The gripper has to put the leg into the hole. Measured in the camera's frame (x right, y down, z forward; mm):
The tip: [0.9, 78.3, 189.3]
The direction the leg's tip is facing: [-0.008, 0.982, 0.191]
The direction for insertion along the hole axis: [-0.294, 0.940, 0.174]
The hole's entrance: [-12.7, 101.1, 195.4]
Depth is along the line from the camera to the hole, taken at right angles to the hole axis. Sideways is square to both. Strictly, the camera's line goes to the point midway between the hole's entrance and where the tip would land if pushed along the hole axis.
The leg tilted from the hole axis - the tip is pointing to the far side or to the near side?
far side
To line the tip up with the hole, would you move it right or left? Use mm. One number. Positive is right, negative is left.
-6.4
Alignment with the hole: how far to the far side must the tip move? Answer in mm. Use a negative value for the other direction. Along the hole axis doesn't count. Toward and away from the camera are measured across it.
+0.8
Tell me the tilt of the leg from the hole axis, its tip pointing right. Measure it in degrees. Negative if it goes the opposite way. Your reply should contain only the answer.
+16
